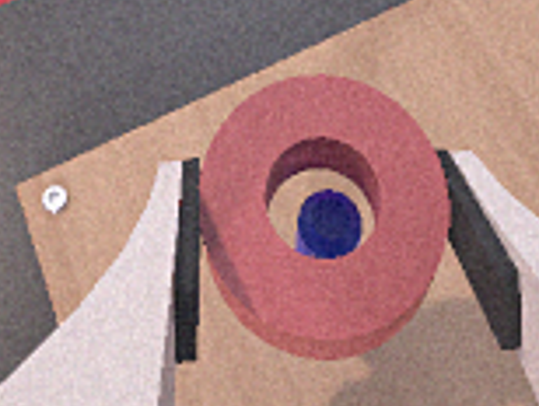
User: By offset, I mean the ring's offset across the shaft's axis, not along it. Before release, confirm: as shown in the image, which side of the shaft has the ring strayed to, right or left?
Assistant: Left
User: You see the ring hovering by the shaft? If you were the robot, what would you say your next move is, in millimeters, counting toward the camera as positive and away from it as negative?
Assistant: -2 mm
